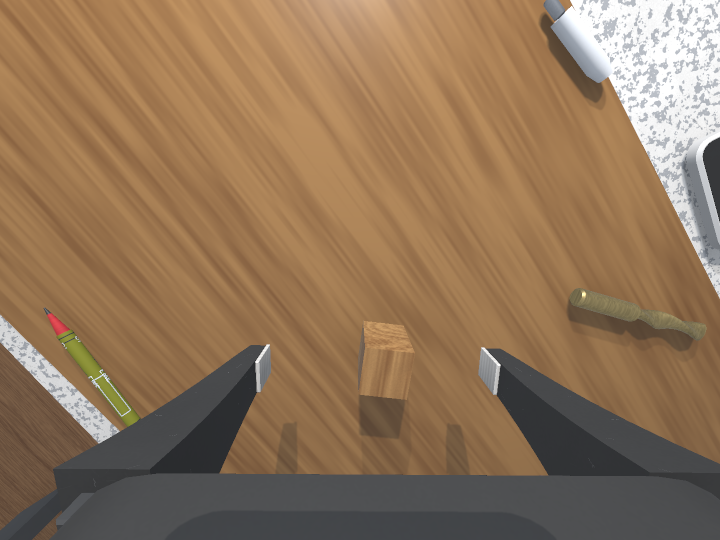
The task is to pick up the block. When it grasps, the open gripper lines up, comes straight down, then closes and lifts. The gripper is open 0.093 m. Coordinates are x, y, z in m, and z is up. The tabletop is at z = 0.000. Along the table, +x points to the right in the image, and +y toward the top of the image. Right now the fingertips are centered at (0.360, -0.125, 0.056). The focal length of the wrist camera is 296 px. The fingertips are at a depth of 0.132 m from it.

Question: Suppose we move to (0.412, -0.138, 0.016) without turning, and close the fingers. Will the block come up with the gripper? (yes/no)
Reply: no

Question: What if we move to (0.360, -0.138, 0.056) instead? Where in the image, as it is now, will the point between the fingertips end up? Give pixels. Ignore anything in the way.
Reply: (376, 387)

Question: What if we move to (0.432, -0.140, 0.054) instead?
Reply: (530, 385)

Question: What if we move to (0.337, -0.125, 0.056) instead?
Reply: (325, 359)

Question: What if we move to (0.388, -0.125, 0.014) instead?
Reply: (418, 325)

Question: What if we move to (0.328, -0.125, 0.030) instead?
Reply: (312, 336)

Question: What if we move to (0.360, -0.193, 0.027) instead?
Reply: (371, 442)

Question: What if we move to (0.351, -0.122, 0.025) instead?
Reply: (356, 327)

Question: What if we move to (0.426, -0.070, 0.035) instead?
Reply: (511, 232)
